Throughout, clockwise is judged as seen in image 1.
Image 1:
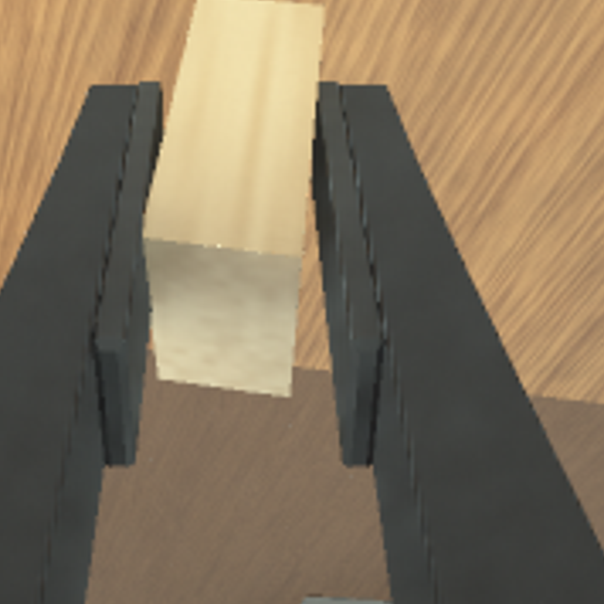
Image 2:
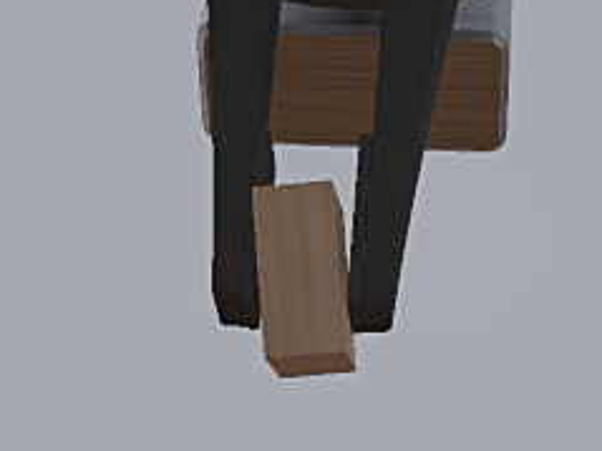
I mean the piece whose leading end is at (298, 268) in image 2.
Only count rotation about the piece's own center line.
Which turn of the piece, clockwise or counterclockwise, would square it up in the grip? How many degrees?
7.8 degrees counterclockwise
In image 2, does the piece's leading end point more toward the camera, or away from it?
toward
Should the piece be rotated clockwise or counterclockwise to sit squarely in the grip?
counterclockwise
